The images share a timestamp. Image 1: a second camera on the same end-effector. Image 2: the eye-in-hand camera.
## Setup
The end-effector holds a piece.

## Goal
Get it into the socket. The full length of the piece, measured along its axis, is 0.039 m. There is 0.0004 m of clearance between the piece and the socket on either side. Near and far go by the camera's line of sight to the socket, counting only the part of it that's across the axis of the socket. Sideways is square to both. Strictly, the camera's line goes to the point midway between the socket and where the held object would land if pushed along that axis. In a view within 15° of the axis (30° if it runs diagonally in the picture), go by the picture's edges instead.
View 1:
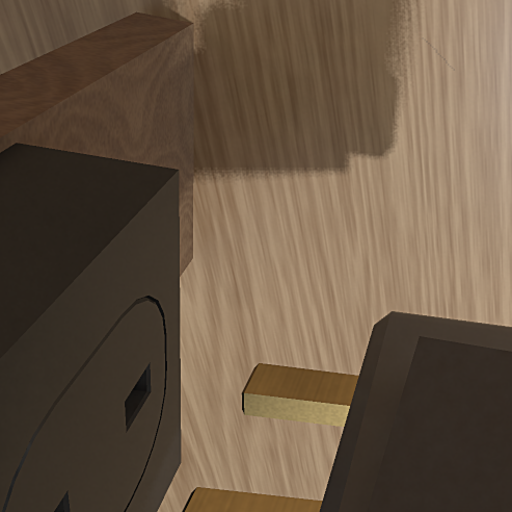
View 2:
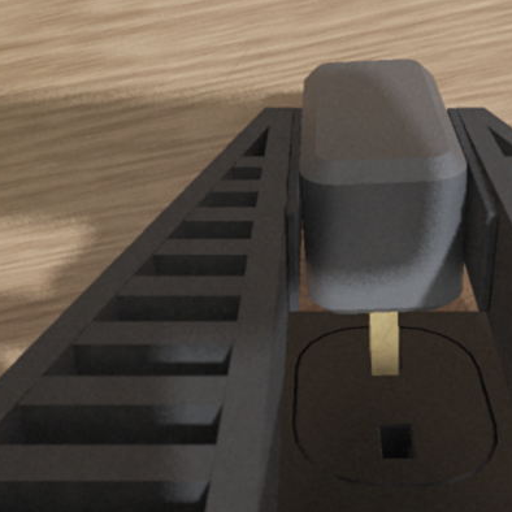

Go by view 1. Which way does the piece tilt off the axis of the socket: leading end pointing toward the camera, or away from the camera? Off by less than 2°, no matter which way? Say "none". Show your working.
If it were straight, the piece would be seen about 79° from end-on
It's seen about 75° from end-on
Its rear end leans 79 - 75 = 4° toward the camera, so its leading end points away from the camera
Answer: Away
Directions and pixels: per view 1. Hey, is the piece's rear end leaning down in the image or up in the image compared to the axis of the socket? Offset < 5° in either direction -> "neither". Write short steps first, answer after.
Leading end at [218, 447]
10 mm back along its center line: [298, 456]
If it were straight, that would be at [298, 456]
The difference has a component of 0.3 px down in the image
At about 8.38 px/mm, that's 0.3 / 8.38 = 0.0 mm
Its rear end leans asin(0.0 / 10) = 0° that way
Answer: neither
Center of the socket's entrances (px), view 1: [99, 459]
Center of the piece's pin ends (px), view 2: [379, 321]
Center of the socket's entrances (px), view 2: [390, 395]
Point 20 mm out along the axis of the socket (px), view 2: [394, 294]
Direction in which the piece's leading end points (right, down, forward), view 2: [0.05, 0.91, 0.41]
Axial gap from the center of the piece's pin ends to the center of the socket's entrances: 13.7 mm
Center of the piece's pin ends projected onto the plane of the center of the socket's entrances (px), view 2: [376, 388]
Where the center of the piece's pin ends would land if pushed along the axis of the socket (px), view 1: [105, 434]
